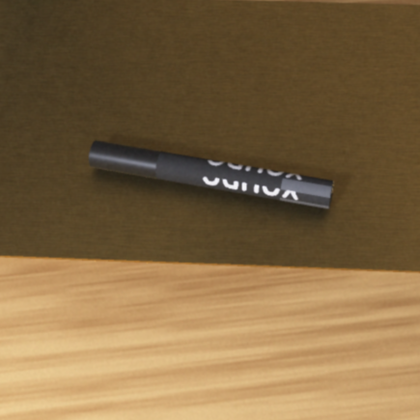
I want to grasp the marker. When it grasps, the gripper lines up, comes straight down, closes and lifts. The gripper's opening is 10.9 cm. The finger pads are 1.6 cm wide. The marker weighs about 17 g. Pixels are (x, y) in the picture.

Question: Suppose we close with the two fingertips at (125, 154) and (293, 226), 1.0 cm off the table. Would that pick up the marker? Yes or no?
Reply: No
